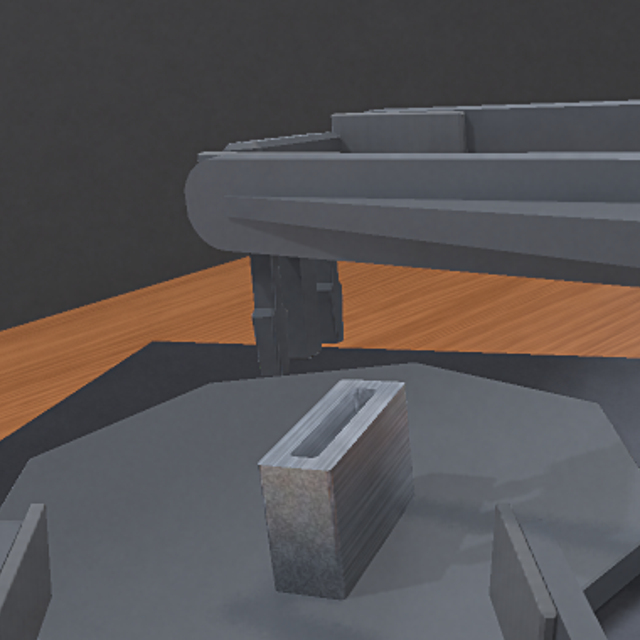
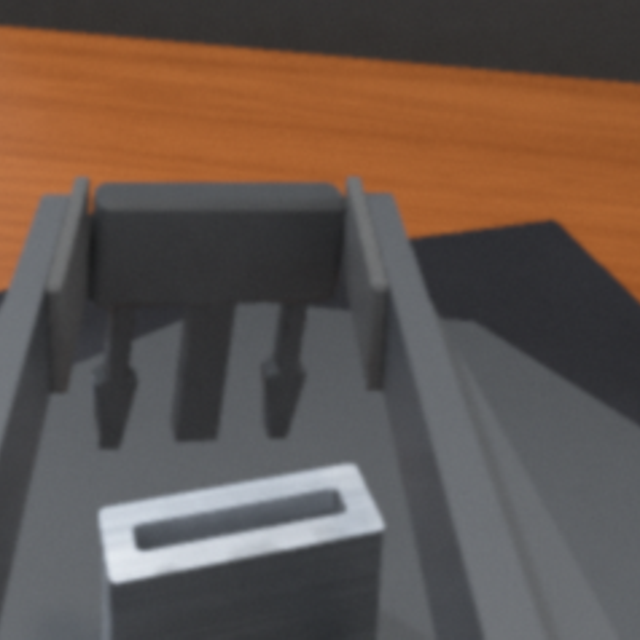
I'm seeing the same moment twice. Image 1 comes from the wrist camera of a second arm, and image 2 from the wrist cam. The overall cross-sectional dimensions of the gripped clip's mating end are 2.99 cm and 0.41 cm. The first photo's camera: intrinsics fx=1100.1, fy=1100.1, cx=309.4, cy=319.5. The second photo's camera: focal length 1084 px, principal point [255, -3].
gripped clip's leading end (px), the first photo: [304, 356]
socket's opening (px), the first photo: [336, 420]
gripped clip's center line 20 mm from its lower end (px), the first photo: [294, 241]
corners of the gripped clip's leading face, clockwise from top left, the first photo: [259, 375], [324, 339], [344, 339], [282, 375]
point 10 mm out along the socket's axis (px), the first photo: [330, 369]
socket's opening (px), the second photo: [240, 518]
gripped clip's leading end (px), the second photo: [193, 434]
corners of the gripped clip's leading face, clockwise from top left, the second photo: [95, 431], [280, 419], [288, 438], [98, 450]
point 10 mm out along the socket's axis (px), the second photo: [241, 462]
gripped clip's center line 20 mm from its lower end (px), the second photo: [209, 308]
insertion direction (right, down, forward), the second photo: [-0.01, 0.95, 0.31]
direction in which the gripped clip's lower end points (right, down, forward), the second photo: [-0.13, 0.96, 0.25]
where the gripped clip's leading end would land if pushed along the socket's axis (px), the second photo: [193, 519]
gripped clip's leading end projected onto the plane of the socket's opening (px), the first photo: [314, 434]
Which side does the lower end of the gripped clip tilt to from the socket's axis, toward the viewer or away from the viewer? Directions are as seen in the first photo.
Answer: toward
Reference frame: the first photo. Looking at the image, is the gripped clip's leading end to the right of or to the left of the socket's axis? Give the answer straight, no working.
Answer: left
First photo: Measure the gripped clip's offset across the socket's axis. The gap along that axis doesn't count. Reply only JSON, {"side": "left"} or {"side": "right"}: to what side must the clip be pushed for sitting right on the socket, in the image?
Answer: {"side": "right"}
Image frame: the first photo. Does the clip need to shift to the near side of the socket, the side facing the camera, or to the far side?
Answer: far
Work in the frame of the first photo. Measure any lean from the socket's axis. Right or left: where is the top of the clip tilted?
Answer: right
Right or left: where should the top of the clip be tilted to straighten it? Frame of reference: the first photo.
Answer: left
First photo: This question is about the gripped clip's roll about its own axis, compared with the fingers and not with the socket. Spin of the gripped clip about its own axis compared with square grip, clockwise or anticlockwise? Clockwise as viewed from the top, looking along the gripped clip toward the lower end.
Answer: anticlockwise
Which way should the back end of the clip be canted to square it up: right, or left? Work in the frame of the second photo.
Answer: It should be canted left.
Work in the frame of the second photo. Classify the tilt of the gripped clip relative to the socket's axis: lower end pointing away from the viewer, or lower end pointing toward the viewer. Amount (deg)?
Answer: toward, 3°
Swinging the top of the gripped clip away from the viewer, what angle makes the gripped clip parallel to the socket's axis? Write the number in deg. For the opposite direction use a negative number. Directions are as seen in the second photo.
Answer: -3
